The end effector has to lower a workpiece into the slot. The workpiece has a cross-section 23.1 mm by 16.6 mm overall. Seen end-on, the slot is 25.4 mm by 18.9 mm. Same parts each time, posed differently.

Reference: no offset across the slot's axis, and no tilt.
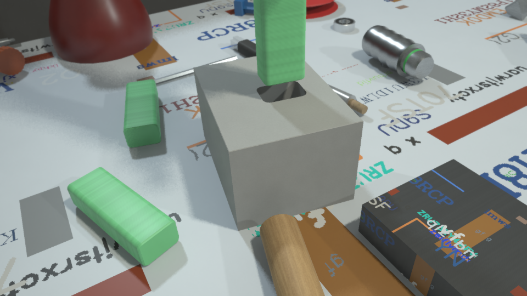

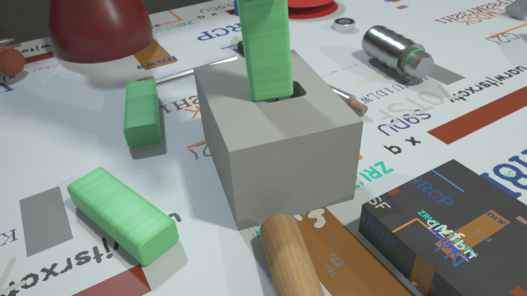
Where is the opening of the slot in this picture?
(281, 91)
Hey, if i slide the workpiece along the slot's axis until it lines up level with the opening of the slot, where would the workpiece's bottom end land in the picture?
(271, 93)

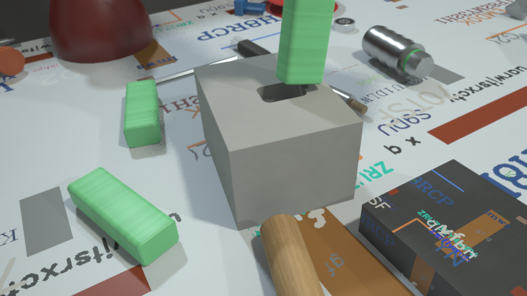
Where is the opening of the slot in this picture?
(281, 91)
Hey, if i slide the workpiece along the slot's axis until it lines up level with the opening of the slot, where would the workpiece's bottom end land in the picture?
(298, 88)

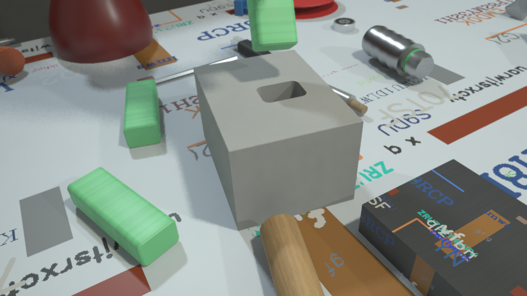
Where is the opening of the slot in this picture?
(281, 91)
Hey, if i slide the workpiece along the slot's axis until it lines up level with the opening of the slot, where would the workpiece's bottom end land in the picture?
(276, 80)

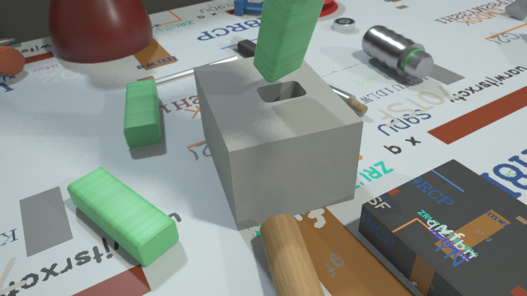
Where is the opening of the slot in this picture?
(281, 91)
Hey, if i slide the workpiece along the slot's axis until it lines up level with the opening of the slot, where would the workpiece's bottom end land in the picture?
(277, 91)

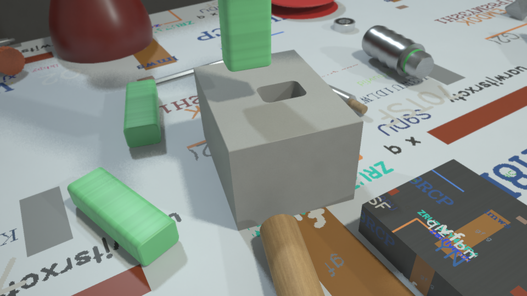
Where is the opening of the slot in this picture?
(281, 91)
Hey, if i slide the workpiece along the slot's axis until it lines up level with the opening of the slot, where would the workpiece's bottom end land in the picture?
(249, 96)
